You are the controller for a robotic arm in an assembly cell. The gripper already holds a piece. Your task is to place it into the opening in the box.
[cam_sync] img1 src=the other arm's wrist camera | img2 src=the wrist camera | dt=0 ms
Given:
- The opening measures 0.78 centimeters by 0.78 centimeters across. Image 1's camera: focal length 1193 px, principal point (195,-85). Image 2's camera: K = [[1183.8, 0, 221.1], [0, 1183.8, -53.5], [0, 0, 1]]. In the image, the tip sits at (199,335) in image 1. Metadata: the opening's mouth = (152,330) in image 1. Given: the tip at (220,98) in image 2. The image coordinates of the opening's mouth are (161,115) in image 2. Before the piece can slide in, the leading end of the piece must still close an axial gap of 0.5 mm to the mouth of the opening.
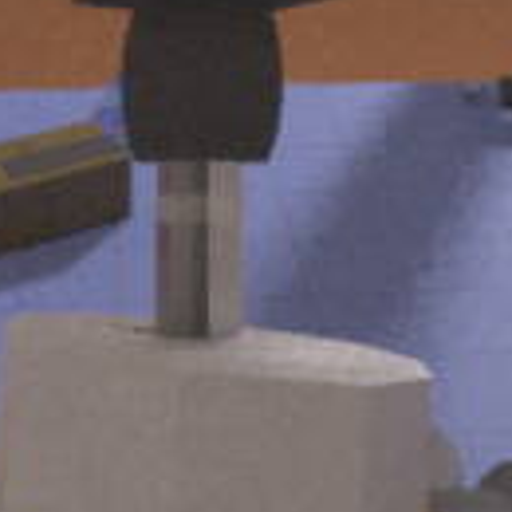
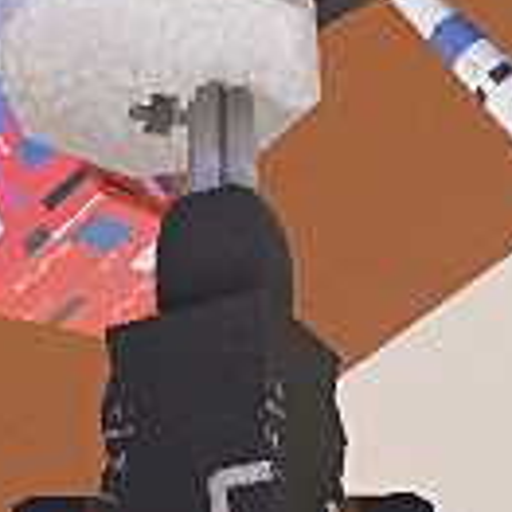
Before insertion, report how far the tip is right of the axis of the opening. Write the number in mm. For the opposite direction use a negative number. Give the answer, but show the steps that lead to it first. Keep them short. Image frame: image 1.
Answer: Tip at (199,335), opening at (152,330)
Gap along the axis ≈ 0.5 mm
Pushed straight in, it lands at (198,342)
Its miss has a component of 46.8 px right
Scale that way ≈ 11.04 px/mm
Offset = 46.8 / 11.04 = 4.2 mm
Answer: 4.2

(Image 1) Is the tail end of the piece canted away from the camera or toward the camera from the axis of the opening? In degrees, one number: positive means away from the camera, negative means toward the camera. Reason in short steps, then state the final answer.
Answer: If it were straight, the piece would be seen about 86° from end-on
It's seen about 84° from end-on
Its tail end leans 86 - 84 = 2° toward the camera, so its tip points away from the camera
Answer: -2

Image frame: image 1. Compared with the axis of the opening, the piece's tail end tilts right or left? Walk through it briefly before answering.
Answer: Tip at (199,335)
20 mm back along its center line: (200,106)
If it were straight, that would be at (221,107)
The difference has a component of 21.0 px left
At about 10.87 px/mm, that's 21.0 / 10.87 = 1.9 mm
Its tail end leans asin(1.9 / 20) = 5° that way, so its tip points right
Answer: left

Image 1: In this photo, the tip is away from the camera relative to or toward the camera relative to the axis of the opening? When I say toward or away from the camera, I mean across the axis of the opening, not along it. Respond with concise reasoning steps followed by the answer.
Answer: Image 1: tip at (199,335), opening at (152,330)
Image 2: tip at (220,98), opening at (161,115)
Let g be the gap along the axis, d the offset away from image 1's camera, and s the offset to the right in image 1
s ≈ 4.2 mm
In image 1 it looks 0.0 mm out along the axis: 1.0 g + 0.08 d = 0.0
In image 2 it looks 7.0 mm across the axis (right is positive): -1.0 d - 0.01 s = 7.0
Solving: g = 0.6 mm, d = -7.0 mm
Answer: toward
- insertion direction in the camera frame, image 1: [-0.10, 0.96, -0.26]
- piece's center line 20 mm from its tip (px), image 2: (223,254)
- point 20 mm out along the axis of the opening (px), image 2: (154,260)
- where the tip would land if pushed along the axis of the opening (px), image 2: (220,95)

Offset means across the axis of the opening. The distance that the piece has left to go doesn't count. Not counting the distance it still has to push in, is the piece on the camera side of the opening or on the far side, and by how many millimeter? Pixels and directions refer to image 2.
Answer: On the camera side, 4.1 mm.

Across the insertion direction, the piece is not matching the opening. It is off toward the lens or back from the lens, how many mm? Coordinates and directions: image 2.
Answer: Toward the lens, 4.1 mm.
